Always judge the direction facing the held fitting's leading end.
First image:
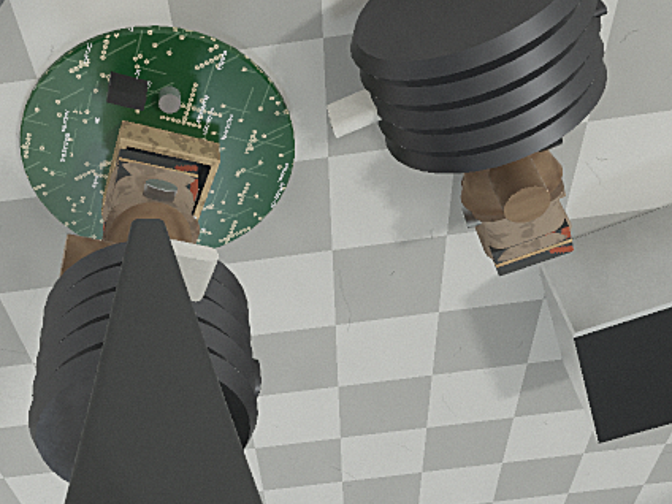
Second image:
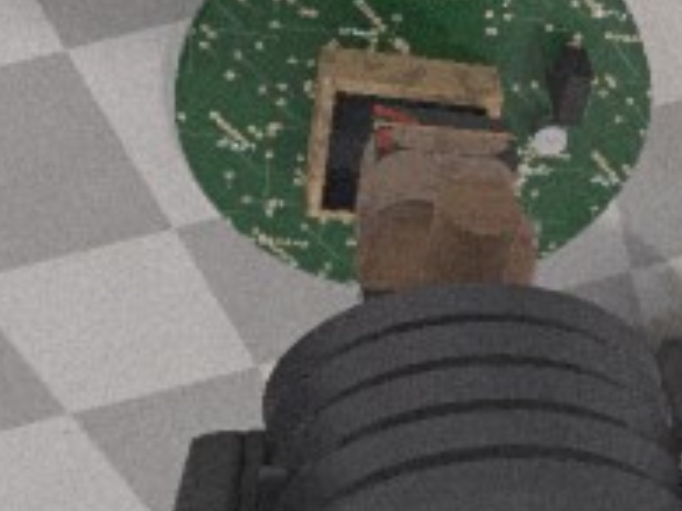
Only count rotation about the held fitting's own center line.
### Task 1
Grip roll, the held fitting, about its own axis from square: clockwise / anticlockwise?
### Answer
anticlockwise
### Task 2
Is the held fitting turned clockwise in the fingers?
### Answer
no
